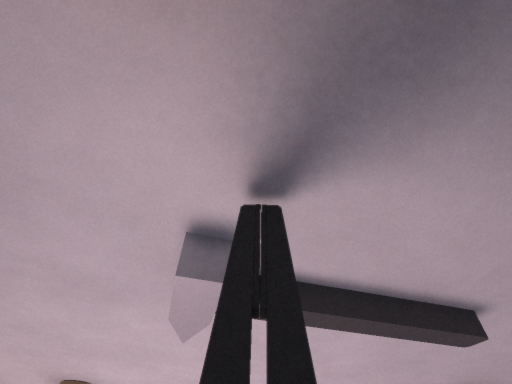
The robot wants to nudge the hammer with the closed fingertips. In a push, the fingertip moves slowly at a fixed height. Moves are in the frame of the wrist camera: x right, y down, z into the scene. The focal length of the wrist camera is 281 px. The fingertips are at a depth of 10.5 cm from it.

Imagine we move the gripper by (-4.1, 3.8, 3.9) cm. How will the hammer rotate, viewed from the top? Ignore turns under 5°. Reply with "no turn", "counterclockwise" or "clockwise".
counterclockwise

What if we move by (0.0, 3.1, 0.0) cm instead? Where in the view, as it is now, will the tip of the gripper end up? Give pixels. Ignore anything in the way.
(261, 292)
